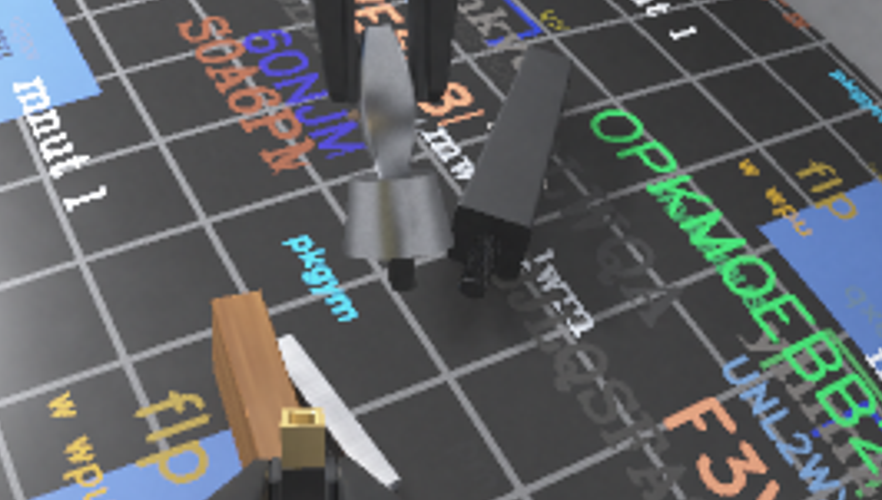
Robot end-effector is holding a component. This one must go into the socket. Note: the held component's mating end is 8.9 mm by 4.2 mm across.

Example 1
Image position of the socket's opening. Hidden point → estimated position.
(302, 416)

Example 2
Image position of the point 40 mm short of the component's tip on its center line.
(380, 58)

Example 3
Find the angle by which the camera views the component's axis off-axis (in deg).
77 deg

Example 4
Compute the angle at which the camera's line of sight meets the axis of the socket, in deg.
75 deg

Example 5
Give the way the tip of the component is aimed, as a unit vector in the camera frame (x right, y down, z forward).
[0.12, 0.96, 0.24]

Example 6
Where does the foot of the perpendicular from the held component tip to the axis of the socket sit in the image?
(301, 280)

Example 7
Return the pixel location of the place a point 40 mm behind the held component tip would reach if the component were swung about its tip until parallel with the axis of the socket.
(398, 58)

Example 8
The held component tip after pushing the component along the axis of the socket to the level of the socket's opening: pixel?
(401, 427)

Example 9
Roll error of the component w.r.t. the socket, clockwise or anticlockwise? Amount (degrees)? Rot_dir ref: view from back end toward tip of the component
Hard to tell from this view: probably between 5 deg clockwise and 26 deg anticlockwise. A closer look or another angle would help.

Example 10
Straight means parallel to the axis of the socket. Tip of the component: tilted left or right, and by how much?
Right by 5°

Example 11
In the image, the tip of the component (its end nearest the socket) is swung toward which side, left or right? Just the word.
right

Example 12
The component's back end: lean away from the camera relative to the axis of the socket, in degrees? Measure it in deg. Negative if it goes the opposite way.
-4

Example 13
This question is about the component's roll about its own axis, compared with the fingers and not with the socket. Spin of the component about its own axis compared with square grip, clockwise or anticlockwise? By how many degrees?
Unclear from this view: somewhere between 25 deg clockwise and 7 deg anticlockwise. I'd look again from closer, or from another side.

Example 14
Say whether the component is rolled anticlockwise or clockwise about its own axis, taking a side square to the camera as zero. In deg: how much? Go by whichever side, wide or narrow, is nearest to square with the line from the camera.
Unclear from this view: somewhere between 6 deg clockwise and 26 deg anticlockwise. A closer look or another angle would help.

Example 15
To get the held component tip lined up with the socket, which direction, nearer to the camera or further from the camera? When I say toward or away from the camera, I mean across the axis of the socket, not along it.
Further

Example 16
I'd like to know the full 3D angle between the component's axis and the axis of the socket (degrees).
6 deg

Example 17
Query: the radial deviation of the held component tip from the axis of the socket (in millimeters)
19.7 mm
